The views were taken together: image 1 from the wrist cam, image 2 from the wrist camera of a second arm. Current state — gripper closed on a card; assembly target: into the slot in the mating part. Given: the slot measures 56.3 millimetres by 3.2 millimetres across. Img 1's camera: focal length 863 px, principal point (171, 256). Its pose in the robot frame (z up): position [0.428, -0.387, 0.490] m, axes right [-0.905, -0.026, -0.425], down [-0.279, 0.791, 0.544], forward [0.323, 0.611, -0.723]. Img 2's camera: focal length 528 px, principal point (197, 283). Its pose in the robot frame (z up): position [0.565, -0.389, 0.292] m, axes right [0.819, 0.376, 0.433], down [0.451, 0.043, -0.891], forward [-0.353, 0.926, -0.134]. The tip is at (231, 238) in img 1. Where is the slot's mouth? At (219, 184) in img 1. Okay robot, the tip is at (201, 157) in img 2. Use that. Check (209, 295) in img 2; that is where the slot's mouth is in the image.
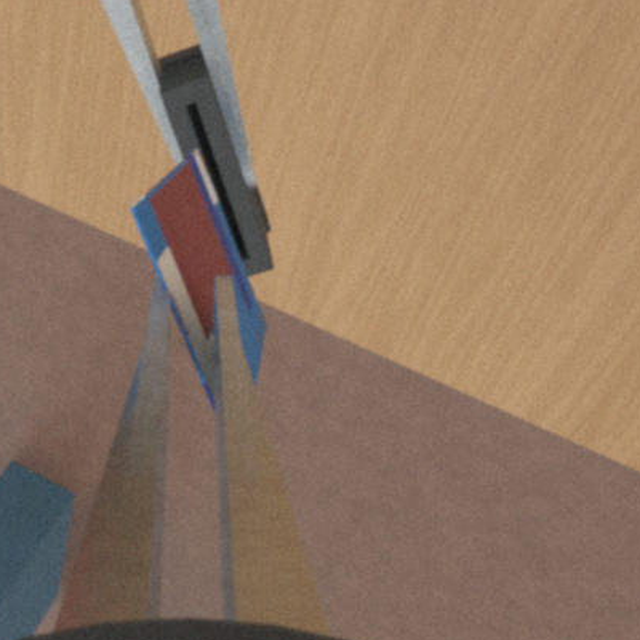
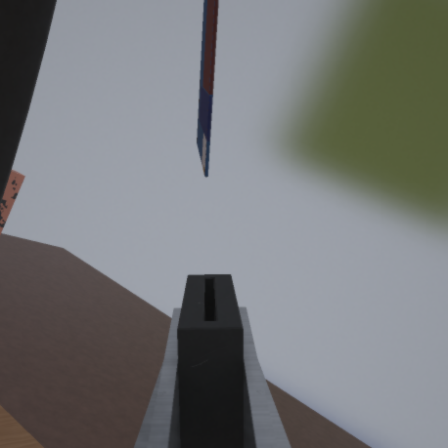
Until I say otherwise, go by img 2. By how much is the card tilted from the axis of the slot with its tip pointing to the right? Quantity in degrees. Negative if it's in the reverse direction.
-4.3

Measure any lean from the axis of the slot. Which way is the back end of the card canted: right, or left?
It's canted right.

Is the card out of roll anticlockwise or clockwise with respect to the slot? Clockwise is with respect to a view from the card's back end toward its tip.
anticlockwise

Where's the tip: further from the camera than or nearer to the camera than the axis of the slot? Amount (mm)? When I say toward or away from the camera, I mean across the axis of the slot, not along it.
further, 2.2 mm

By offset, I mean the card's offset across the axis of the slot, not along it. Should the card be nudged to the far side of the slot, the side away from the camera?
No

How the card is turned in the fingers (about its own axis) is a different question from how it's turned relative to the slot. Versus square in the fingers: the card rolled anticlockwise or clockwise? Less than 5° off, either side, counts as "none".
anticlockwise

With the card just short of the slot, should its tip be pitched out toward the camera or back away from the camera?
Out toward the camera

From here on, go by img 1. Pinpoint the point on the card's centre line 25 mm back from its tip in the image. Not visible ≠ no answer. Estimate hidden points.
(221, 260)

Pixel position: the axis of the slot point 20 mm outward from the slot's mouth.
(220, 206)

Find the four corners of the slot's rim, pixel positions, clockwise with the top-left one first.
(185, 105), (195, 102), (249, 258), (240, 261)

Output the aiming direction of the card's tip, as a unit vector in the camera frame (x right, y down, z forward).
[0.16, -0.24, 0.96]

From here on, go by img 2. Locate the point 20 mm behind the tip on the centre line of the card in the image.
(205, 86)

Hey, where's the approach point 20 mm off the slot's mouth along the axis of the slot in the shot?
(208, 231)

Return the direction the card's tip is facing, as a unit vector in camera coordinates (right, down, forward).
[-0.05, 0.92, 0.40]

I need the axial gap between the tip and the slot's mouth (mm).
42.0 mm

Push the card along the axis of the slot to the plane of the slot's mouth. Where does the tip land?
(203, 293)

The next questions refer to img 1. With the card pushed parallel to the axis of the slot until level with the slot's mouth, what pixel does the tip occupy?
(226, 189)
